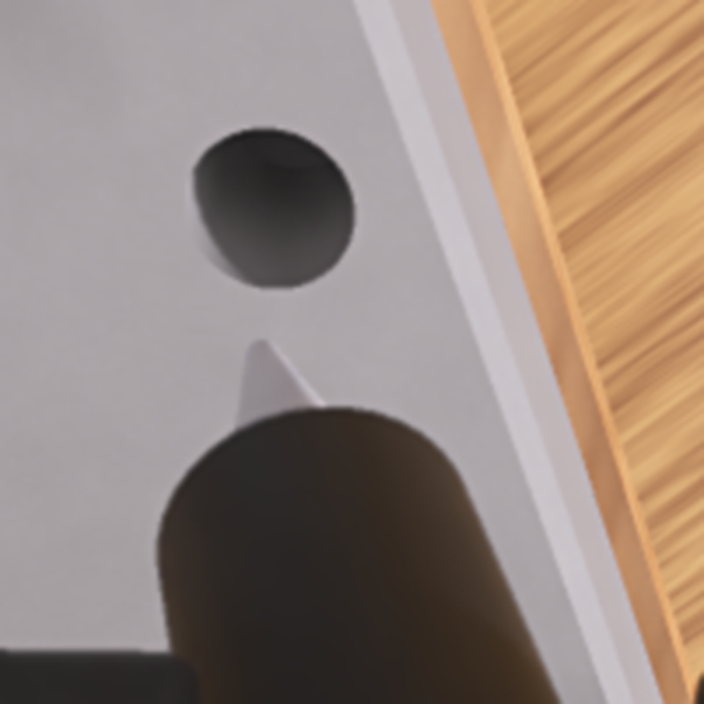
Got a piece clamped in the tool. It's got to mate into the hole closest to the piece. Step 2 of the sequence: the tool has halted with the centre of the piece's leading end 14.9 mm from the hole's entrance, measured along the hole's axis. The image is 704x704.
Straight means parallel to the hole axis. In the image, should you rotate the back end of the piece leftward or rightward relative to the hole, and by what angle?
Leftward, 12°
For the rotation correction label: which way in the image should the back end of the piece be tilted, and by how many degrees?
Left, 12°
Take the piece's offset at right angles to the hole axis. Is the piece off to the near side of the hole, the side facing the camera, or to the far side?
far
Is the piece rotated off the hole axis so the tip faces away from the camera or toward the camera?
Away
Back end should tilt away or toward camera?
away
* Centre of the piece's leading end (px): (261, 354)
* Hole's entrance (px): (270, 211)
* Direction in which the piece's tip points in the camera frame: [-0.22, -0.62, 0.75]
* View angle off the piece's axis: 28°
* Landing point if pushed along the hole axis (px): (283, 240)
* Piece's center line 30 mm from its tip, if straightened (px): (197, 691)
